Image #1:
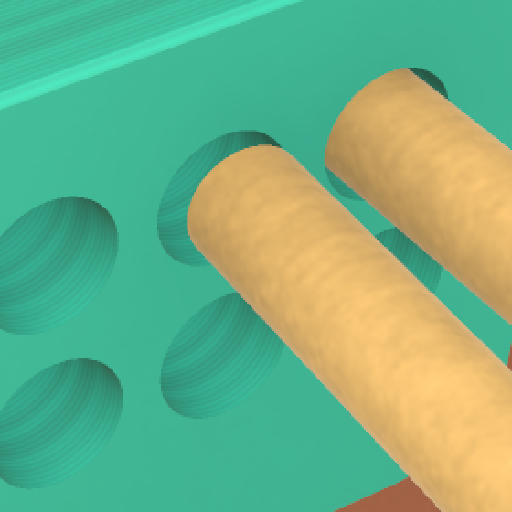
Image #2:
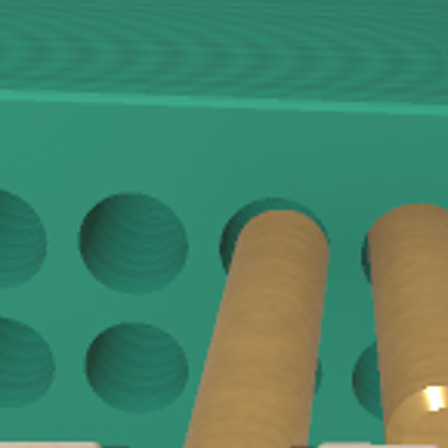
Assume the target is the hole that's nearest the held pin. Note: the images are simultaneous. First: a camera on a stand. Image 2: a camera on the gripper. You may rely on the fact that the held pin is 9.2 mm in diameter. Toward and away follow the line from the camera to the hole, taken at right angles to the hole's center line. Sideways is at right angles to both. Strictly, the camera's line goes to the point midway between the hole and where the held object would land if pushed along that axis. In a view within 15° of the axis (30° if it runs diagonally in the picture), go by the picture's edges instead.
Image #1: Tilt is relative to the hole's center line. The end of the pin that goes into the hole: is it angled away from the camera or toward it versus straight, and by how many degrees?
Away from the camera, 2°
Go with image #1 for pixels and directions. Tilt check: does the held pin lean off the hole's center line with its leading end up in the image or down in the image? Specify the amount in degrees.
Up, 3°
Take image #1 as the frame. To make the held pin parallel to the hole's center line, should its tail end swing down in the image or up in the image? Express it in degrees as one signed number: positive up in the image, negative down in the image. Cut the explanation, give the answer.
3
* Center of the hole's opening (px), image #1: (223, 198)
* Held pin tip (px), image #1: (236, 193)
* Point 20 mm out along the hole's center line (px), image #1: (392, 352)
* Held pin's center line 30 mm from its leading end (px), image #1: (478, 441)
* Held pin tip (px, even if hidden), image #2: (283, 248)
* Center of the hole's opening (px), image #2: (274, 249)
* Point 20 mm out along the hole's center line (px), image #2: (269, 344)
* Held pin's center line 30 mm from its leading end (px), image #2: (255, 400)
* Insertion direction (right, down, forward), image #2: [0.04, -0.55, 0.83]
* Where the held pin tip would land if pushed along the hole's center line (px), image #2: (283, 247)
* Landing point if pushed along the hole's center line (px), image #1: (233, 191)
